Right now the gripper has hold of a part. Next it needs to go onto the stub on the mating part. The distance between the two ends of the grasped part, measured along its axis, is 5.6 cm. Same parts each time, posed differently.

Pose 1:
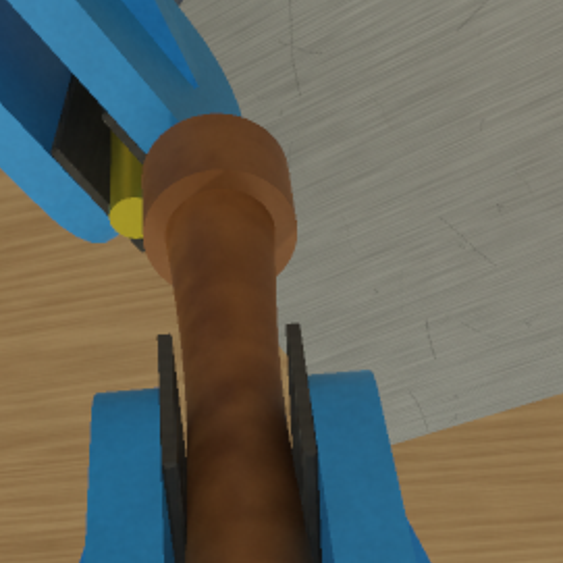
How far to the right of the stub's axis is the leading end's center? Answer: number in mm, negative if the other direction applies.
7.8

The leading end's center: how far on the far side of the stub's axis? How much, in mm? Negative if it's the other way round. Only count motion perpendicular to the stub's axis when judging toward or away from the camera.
-6.6

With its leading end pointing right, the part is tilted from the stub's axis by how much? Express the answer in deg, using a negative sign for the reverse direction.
-1

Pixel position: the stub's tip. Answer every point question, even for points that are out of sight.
(135, 218)

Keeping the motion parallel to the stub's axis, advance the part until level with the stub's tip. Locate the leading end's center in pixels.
(214, 165)

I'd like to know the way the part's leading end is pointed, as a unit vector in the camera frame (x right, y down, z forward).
[-0.07, -0.70, 0.71]

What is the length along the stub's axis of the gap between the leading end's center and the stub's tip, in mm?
1.8

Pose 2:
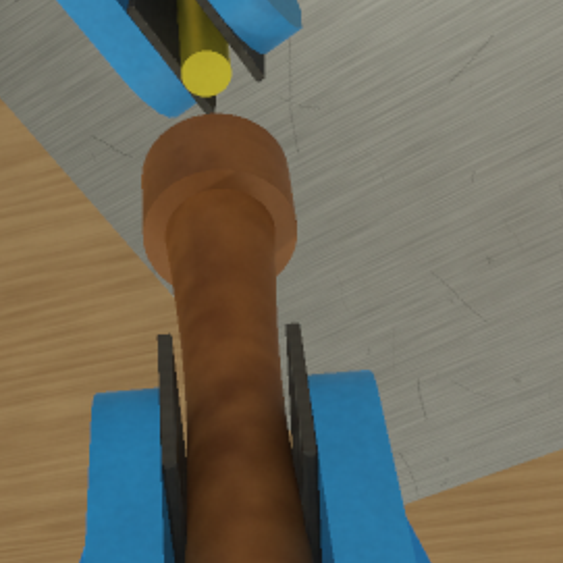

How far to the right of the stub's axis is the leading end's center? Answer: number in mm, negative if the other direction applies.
0.0

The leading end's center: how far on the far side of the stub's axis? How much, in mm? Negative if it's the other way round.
0.0

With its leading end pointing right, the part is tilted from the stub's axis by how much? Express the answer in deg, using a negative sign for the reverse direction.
0

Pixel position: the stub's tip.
(206, 74)

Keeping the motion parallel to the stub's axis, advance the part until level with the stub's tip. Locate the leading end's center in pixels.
(206, 74)

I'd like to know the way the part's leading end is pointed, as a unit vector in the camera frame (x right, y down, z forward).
[-0.07, -0.70, 0.71]

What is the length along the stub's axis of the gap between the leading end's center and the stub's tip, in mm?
19.6

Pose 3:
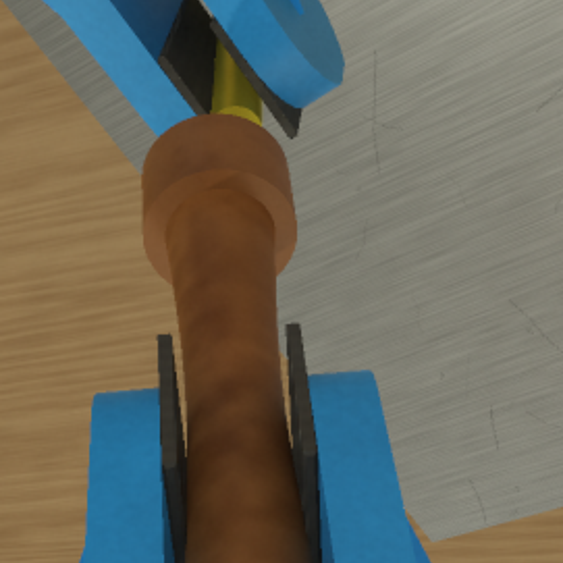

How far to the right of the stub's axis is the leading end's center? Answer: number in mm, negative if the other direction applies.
-1.7

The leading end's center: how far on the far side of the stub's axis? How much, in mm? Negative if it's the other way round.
-1.2

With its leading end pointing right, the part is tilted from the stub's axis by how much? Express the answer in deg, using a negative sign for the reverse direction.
-5

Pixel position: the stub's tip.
(236, 129)

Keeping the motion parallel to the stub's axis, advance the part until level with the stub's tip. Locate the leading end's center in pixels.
(219, 118)

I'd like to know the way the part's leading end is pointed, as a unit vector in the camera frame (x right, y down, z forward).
[-0.07, -0.70, 0.71]

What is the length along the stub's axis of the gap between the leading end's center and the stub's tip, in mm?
10.6

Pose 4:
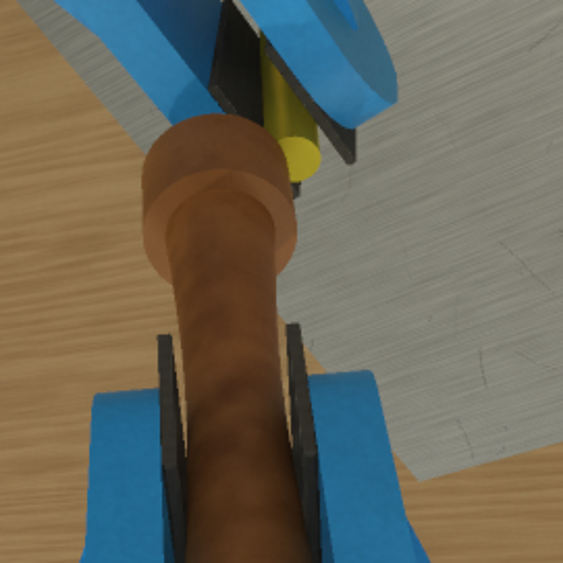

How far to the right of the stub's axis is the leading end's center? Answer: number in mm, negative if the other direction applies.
-7.5

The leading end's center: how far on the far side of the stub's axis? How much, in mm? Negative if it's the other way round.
1.1

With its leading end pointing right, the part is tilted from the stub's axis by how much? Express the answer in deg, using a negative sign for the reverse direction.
-2

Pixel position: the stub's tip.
(293, 159)

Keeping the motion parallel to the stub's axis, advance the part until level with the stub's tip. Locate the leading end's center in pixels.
(215, 172)

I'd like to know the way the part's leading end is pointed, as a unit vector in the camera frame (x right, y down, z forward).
[-0.07, -0.70, 0.71]

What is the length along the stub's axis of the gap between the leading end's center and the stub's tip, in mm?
0.7

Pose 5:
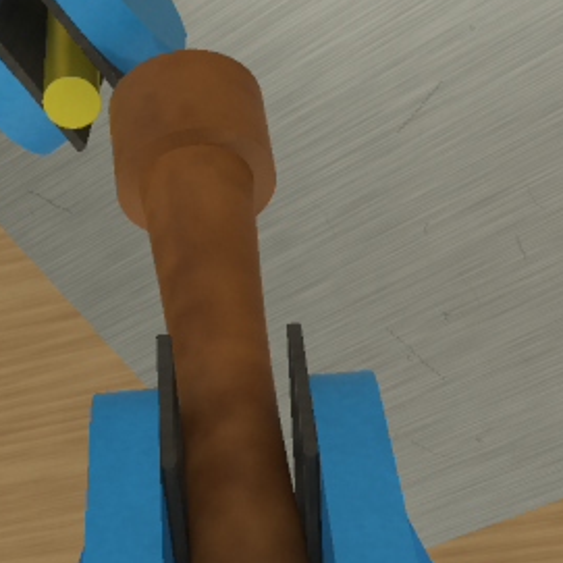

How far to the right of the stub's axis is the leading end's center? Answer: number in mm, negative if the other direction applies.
10.4

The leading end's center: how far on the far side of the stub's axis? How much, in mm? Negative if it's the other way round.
-1.4

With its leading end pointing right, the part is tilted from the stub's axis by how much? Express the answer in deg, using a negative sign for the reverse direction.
-3

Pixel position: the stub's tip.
(71, 102)

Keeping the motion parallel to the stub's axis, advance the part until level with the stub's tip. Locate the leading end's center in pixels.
(183, 87)

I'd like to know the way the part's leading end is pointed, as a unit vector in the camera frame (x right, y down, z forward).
[-0.13, -0.85, 0.52]

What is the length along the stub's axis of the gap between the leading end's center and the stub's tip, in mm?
3.7
